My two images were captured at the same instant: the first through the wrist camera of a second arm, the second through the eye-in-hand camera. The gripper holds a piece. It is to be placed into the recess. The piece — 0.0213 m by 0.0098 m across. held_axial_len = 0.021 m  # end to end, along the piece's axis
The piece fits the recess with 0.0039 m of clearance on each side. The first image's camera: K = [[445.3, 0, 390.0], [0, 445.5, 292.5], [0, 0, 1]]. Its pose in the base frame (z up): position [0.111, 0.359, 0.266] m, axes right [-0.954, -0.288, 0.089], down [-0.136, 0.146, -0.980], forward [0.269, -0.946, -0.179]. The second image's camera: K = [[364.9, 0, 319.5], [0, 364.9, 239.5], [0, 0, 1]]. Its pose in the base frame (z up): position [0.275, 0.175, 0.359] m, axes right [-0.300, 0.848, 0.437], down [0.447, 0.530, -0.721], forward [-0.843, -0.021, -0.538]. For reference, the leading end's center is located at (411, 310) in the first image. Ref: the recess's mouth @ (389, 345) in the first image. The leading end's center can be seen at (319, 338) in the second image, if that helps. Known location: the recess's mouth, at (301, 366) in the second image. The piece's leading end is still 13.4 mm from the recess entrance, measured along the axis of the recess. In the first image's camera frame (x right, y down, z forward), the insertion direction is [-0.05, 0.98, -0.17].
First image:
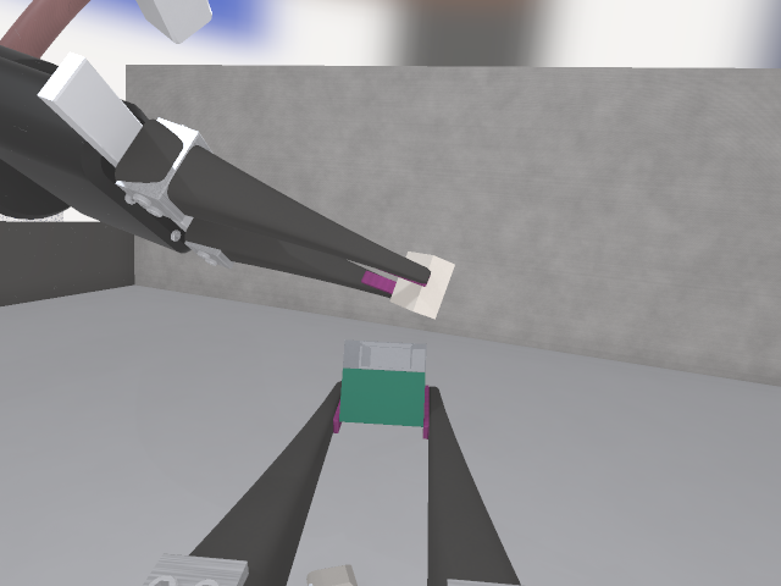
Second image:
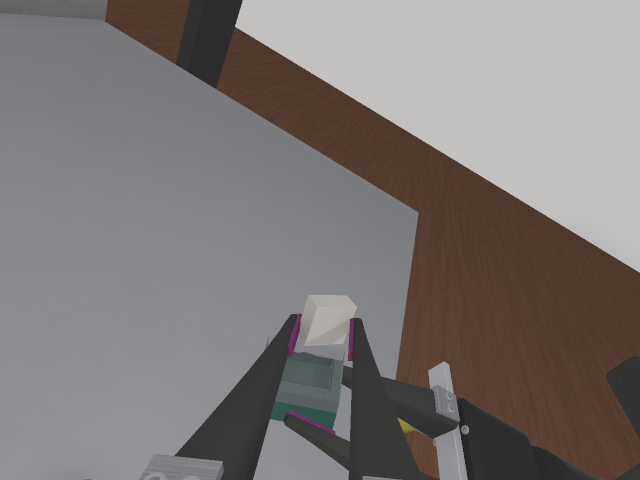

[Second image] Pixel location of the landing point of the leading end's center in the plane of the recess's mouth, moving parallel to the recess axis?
(317, 354)
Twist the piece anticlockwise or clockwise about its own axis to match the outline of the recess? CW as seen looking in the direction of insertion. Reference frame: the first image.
Clockwise
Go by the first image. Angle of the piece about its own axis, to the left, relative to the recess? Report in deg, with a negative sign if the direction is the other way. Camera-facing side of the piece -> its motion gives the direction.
-30
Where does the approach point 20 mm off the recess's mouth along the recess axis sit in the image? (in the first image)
(392, 294)
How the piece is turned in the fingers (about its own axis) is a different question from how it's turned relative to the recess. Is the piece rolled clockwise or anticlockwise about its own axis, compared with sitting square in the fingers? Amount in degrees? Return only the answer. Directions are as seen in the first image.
Anticlockwise, 32°
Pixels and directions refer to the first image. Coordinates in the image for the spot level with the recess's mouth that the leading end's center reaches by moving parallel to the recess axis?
(409, 345)
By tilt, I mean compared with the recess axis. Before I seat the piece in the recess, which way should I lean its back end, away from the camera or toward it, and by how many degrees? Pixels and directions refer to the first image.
Away from the camera, by 10 degrees.
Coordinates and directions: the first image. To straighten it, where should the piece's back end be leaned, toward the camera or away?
It should be leaned away from the camera.
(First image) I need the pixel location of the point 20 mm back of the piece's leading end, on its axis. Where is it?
(429, 260)
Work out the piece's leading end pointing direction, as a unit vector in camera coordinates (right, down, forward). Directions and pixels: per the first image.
[-0.34, 0.94, 0.01]
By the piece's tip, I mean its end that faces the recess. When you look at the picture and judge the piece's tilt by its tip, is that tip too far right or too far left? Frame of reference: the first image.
The tip is too far left.
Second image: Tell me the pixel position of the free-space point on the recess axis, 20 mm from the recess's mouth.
(304, 341)
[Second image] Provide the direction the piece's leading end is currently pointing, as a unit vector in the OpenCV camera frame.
[-0.28, 0.90, 0.34]
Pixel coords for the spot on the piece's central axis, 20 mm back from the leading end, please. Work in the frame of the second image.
(332, 303)
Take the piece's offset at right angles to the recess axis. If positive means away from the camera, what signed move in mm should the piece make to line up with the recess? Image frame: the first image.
+6.8 mm
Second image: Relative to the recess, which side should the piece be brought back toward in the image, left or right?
Left
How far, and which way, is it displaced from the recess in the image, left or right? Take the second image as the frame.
6.7 mm right
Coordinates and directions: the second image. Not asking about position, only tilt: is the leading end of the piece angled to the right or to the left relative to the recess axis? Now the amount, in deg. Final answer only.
Left, 9°
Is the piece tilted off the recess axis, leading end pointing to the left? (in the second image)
Yes
